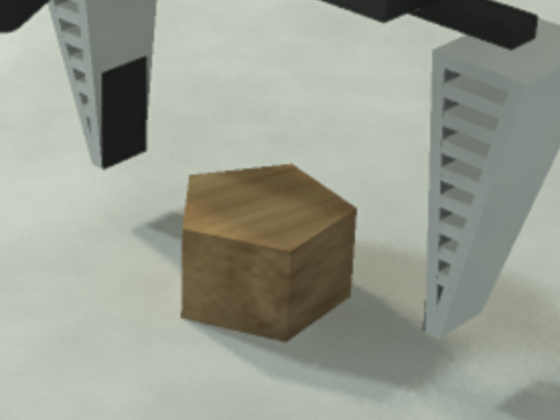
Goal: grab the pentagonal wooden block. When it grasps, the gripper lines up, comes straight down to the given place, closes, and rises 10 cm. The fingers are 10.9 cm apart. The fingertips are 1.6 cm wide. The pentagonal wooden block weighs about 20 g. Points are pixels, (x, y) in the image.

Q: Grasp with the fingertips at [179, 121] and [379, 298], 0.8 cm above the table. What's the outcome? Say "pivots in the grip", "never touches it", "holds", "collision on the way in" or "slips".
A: slips
